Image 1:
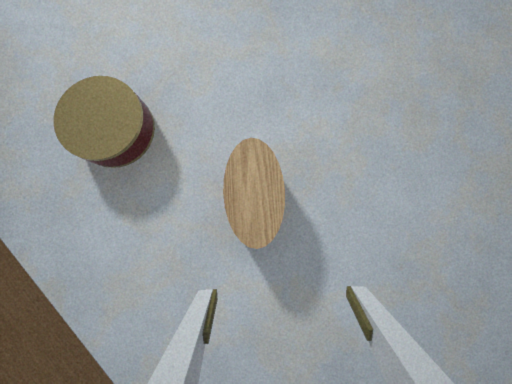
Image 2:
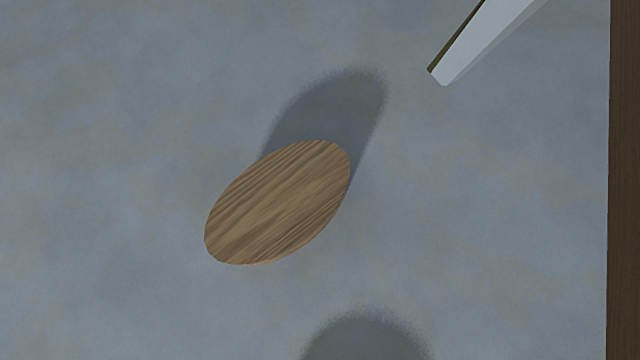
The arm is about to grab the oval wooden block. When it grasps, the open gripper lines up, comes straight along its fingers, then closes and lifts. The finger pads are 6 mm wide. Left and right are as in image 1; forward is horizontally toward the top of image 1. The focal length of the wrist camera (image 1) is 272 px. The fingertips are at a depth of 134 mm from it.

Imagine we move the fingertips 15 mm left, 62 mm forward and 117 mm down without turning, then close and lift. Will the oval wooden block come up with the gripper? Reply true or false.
true
